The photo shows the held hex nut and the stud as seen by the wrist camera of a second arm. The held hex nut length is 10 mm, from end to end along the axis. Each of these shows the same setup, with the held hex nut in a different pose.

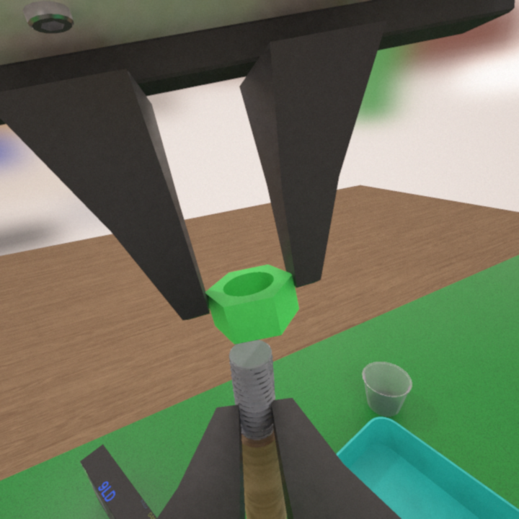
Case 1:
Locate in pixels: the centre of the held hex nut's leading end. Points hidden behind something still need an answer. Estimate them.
(257, 318)
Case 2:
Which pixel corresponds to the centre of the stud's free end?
(250, 352)
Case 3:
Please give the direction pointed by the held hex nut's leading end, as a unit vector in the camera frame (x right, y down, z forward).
[0.21, 0.91, 0.35]

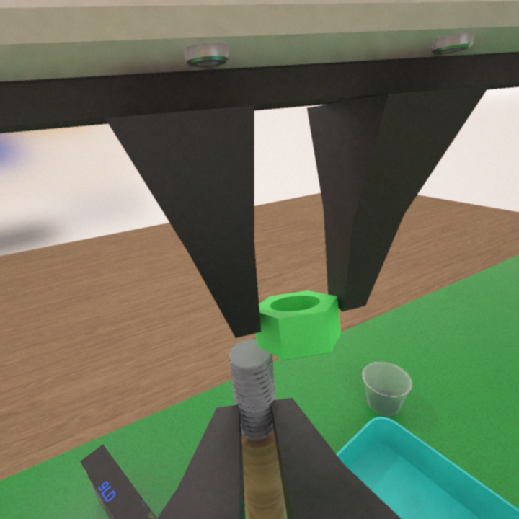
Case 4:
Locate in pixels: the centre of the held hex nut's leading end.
(299, 340)
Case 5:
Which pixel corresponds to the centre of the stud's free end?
(250, 352)
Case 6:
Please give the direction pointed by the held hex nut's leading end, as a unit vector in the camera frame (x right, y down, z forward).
[0.14, 0.98, 0.15]

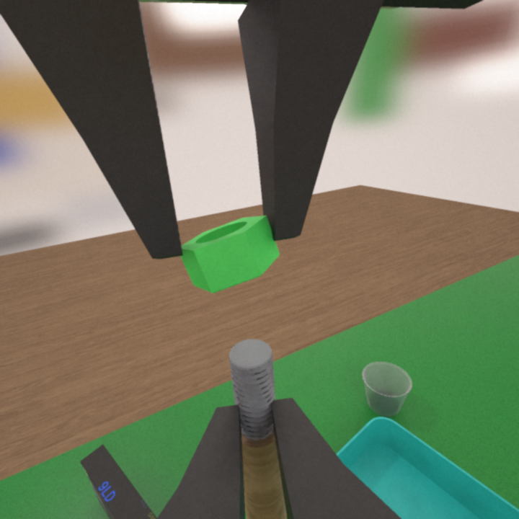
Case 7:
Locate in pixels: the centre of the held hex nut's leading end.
(237, 271)
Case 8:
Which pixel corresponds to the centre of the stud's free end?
(250, 352)
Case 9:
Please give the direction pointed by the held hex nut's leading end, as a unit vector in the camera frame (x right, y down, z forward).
[0.34, 0.90, 0.29]

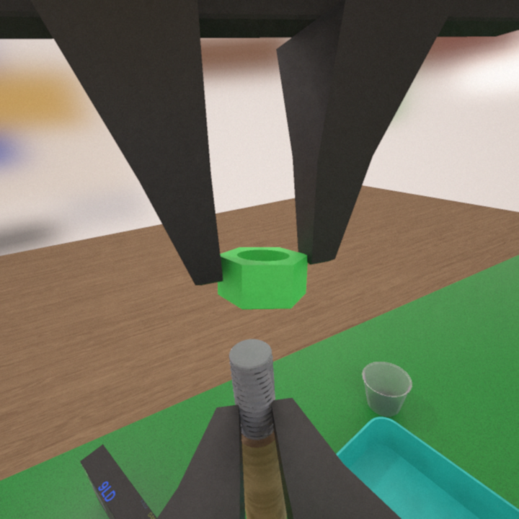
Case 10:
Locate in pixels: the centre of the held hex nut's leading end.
(262, 294)
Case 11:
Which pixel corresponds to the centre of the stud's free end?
(250, 352)
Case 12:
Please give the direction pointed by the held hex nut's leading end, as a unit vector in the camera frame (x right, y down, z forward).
[-0.02, 0.97, 0.23]

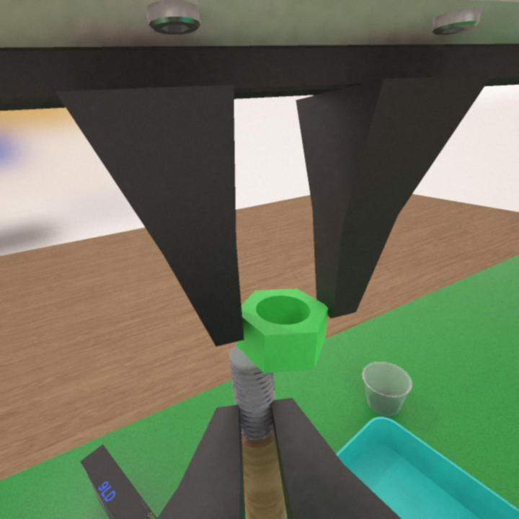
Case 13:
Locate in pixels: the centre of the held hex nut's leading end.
(281, 344)
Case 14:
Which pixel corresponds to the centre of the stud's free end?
(250, 352)
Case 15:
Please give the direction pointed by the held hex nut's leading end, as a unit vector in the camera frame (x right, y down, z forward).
[-0.01, 0.92, 0.38]

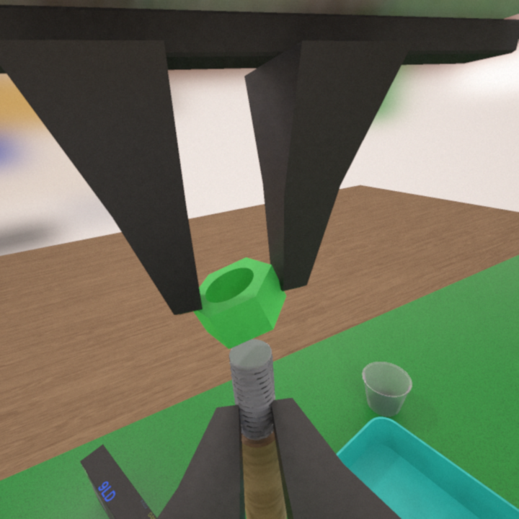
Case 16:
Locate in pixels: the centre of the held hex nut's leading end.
(247, 314)
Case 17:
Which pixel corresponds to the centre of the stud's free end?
(250, 352)
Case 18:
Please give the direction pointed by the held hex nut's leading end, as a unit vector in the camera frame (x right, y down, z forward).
[0.40, 0.80, 0.45]

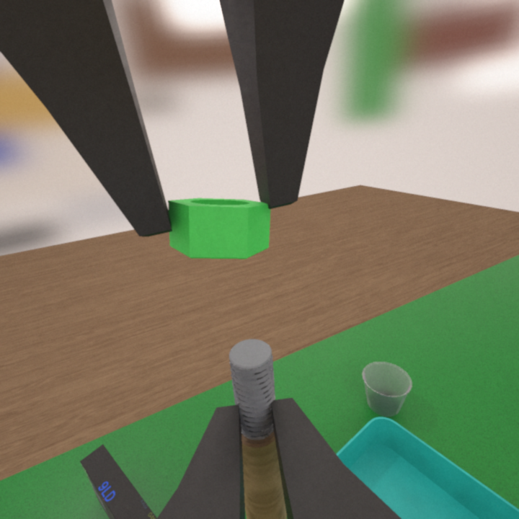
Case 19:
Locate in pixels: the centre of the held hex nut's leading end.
(220, 247)
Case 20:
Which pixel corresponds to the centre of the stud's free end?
(250, 352)
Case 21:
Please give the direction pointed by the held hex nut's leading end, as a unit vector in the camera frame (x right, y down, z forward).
[-0.04, 0.96, 0.27]
